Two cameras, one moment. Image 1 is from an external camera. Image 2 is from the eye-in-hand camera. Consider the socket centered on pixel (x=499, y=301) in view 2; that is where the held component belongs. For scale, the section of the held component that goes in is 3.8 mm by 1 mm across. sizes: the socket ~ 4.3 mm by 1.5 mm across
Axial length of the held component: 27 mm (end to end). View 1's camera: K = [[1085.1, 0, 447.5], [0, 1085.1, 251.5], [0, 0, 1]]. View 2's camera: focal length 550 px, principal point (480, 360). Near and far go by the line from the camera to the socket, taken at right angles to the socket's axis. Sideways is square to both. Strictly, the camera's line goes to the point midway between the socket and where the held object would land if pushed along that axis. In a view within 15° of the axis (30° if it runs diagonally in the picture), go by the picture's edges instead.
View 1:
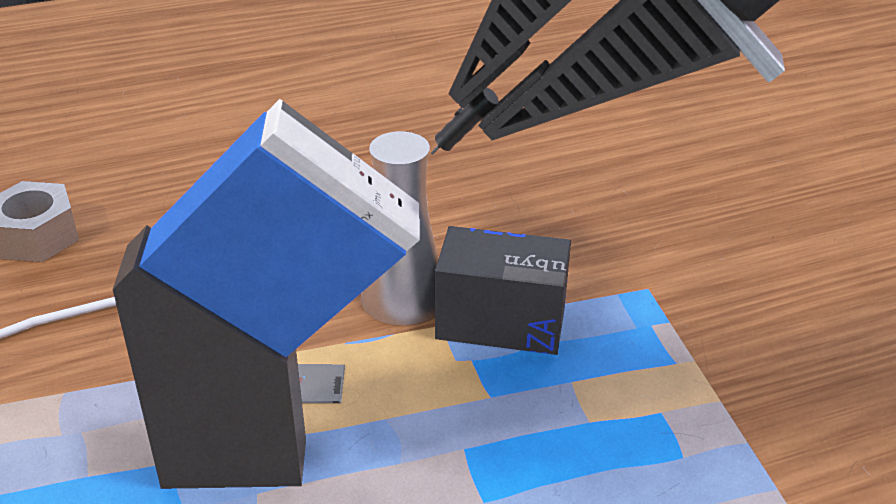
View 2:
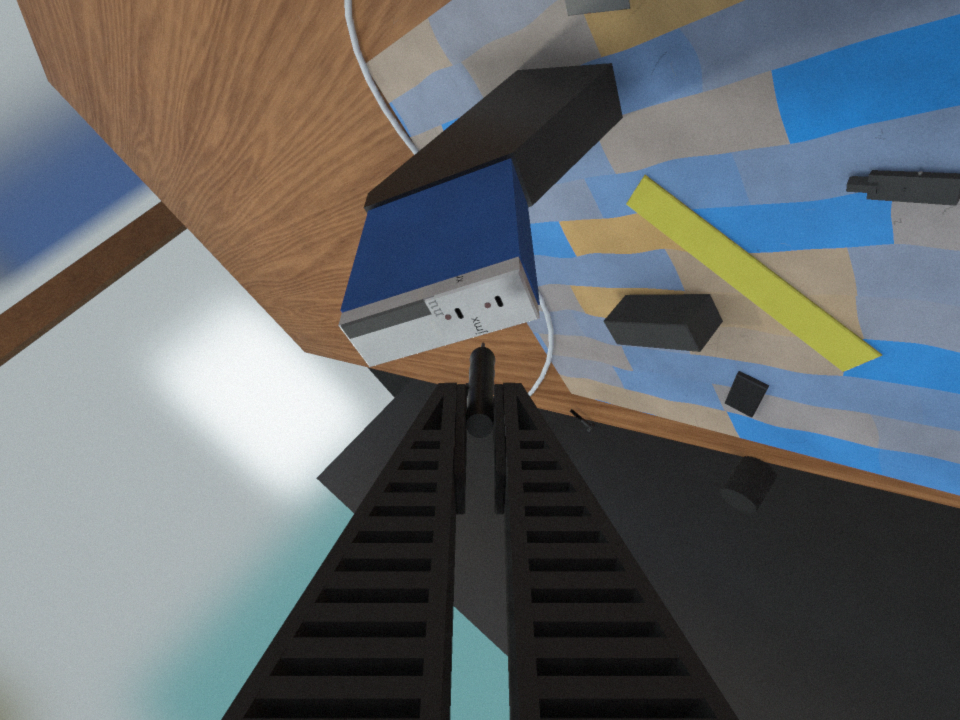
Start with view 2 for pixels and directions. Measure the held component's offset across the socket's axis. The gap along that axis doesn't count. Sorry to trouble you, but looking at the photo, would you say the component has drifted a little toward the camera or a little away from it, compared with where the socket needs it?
toward
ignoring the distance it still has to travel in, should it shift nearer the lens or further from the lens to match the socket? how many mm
further from the lens, 0.7 mm
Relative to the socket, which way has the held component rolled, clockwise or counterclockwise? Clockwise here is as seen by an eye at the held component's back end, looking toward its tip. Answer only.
clockwise
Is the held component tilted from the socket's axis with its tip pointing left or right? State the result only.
right
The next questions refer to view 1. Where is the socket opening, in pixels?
(399, 202)
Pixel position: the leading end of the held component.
(432, 152)
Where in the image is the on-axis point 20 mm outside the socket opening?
(441, 165)
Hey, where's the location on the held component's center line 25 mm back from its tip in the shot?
(485, 100)
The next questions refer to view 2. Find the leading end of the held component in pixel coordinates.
(483, 347)
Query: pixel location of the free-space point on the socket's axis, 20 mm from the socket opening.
(500, 347)
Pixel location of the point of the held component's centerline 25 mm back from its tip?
(479, 418)
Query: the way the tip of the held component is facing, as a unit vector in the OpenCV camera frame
[0.04, -0.71, 0.71]
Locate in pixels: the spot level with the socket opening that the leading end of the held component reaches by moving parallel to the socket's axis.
(482, 299)
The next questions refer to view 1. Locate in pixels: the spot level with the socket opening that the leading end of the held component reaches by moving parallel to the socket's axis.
(390, 191)
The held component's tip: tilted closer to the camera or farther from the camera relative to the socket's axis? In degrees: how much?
0°
